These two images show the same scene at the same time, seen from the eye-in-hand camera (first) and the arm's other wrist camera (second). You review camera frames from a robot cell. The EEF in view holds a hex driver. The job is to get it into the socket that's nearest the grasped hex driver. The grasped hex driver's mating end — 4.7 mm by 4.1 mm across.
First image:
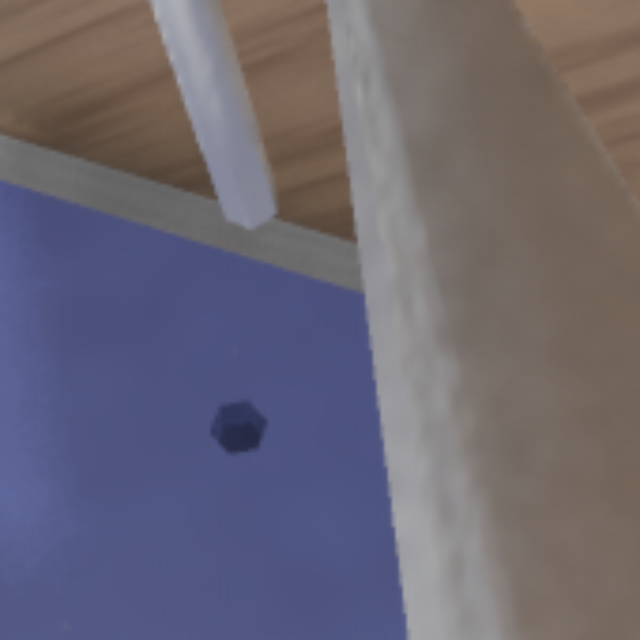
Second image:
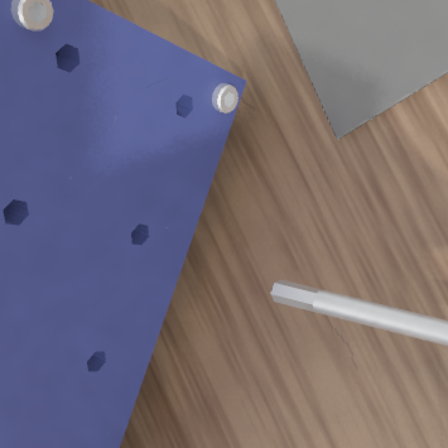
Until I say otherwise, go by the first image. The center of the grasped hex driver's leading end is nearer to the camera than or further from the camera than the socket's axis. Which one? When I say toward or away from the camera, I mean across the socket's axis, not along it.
Further
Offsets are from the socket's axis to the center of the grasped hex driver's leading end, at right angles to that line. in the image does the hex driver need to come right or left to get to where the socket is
left
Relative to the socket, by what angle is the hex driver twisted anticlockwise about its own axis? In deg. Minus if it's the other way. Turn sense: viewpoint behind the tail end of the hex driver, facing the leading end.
20.8
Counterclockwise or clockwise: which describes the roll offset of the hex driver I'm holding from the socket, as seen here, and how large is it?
Counterclockwise, 20.8°.
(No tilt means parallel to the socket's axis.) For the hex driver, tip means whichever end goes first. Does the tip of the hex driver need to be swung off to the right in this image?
No.
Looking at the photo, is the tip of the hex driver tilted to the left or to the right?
To the right.
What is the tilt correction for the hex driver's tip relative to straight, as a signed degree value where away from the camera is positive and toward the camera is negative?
+4.1°
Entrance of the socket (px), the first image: (238, 427)
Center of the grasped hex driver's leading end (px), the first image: (251, 204)
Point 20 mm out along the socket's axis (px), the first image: (225, 328)
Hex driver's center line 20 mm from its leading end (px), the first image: (205, 62)
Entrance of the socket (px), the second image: (140, 234)
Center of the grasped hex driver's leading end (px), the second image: (276, 290)
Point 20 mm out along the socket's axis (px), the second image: (217, 267)
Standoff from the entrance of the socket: 30.3 mm
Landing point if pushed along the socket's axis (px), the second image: (160, 241)
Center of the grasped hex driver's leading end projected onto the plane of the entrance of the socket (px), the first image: (268, 365)
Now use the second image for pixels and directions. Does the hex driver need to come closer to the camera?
Yes.
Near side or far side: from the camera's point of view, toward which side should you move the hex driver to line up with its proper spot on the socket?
Near side
